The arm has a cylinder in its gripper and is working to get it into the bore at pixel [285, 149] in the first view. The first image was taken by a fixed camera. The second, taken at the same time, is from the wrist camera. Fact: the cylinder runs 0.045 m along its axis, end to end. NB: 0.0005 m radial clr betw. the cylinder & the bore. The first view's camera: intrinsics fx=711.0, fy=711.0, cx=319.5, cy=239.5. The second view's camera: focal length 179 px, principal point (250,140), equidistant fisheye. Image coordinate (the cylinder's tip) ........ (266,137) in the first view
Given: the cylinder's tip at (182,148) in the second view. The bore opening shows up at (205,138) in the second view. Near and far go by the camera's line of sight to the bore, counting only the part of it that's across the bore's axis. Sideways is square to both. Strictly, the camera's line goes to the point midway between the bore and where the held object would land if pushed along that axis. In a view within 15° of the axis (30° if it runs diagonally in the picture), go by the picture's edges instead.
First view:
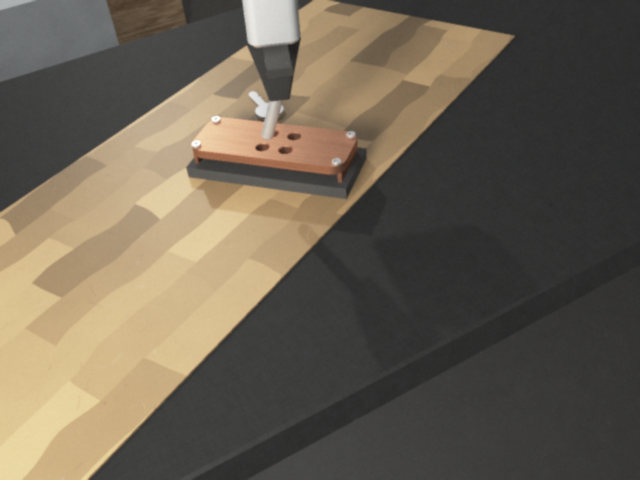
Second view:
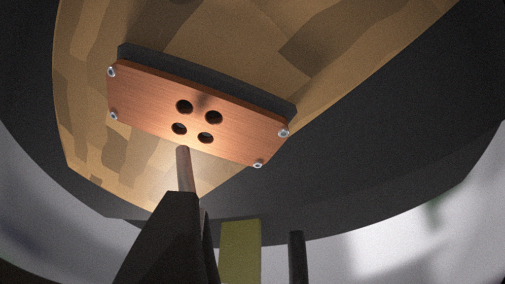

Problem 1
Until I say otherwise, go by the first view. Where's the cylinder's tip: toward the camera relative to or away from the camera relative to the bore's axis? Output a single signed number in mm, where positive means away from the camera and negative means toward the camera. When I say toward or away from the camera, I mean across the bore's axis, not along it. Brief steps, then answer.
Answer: The first view: tip at (266,137), bore at (285,149)
The second view: tip at (182,148), bore at (205,138)
Let g be the gap along the axis, d the offset away from the first view's camera, and s the offset to the right in the first view
s ≈ -12.0 mm
In the first view it looks 10.6 mm out along the axis: 0.83 g + 0.55 d + 0.01 s = 10.6
In the second view it looks 10.0 mm out along the axis: 0.72 g - 0.64 d - 0.26 s = 10.0
Solving: g = 11.5 mm, d = 2.2 mm
Final answer: 2.2
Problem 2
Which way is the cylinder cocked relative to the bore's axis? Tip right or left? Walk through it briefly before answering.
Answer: Tip at (266,137)
20 mm back along its center line: (272,113)
If it were straight, that would be at (262,113)
The difference has a component of 9.8 px right
At about 1.44 px/mm, that's 9.8 / 1.44 = 6.8 mm
Its tail end leans asin(6.8 / 20) = 20° that way, so its tip points left
Final answer: Left
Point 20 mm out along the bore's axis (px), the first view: (282,126)
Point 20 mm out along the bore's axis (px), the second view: (198,162)
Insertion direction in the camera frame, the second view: [0.02, -0.70, 0.71]
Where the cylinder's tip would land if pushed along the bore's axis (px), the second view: (187,135)
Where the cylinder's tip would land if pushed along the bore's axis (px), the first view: (268,150)
